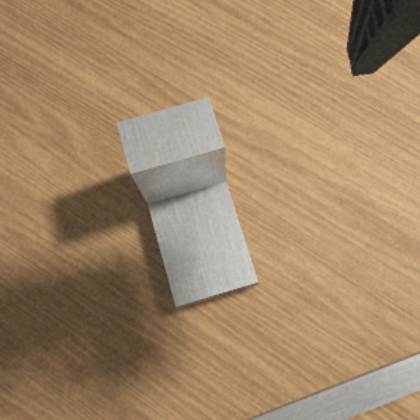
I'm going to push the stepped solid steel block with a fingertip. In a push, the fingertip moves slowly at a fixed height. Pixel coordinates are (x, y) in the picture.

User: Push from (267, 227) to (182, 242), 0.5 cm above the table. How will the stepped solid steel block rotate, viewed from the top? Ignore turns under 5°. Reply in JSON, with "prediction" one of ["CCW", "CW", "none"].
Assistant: {"prediction": "CW"}

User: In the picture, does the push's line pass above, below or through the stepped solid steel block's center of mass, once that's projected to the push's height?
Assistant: Below it

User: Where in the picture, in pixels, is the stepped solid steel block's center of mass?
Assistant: (185, 185)

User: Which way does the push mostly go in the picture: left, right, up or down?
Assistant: left
